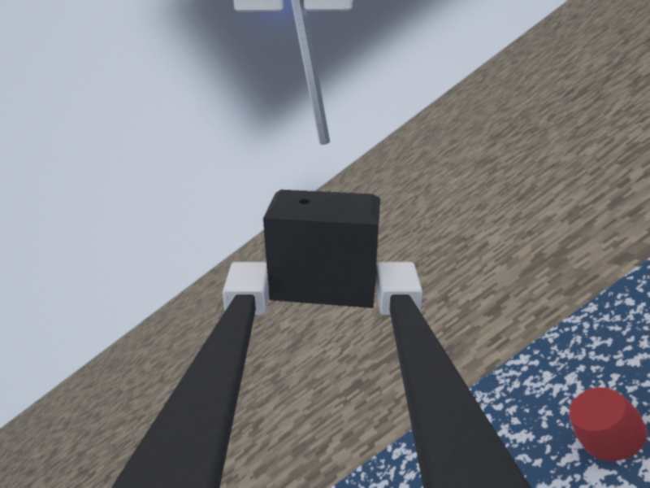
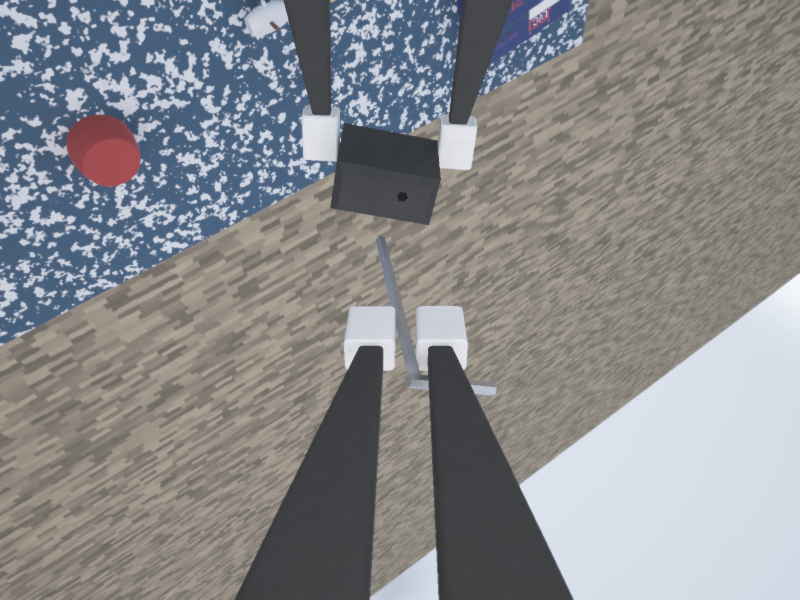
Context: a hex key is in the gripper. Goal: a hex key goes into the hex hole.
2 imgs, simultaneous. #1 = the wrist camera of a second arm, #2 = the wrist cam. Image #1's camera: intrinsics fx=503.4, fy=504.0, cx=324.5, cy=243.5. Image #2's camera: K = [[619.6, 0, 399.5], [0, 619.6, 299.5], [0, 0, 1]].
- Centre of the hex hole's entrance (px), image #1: [304, 201]
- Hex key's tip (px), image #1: [324, 143]
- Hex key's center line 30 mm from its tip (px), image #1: [301, 21]
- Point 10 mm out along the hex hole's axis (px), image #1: [303, 166]
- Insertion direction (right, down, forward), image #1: [0.01, 0.85, 0.52]
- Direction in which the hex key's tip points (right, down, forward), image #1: [0.18, 0.85, 0.49]
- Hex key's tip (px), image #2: [380, 240]
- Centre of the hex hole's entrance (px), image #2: [402, 196]
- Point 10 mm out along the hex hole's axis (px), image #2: [402, 214]
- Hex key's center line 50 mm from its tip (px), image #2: [413, 371]
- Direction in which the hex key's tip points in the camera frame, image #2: [-0.17, -0.64, 0.75]
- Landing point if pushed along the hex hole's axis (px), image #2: [382, 214]
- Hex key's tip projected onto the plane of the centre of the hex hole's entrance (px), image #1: [325, 191]
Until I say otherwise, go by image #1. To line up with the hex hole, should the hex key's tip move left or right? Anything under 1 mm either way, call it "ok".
Left
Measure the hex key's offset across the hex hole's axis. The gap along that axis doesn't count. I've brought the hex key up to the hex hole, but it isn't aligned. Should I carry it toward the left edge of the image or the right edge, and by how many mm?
The left edge, 6 mm
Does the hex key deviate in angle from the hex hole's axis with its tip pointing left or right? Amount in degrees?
Right, 10 deg
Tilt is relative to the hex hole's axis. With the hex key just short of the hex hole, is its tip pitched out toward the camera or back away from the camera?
Out toward the camera
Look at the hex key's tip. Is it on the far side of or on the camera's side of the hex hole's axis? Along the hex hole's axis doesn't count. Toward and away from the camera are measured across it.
Far side
